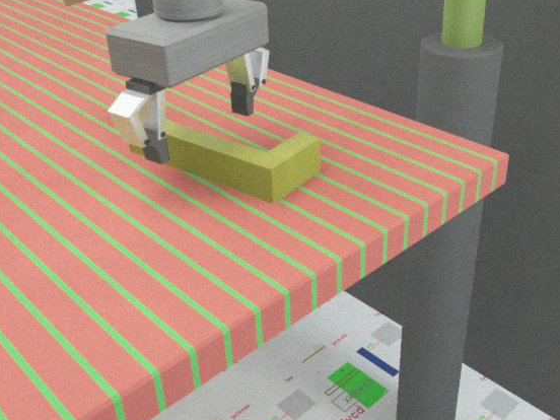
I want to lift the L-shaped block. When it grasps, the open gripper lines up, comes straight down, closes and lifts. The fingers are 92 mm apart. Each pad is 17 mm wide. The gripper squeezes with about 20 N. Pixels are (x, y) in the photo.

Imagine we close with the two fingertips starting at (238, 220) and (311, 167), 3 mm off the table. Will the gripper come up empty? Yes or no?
Yes
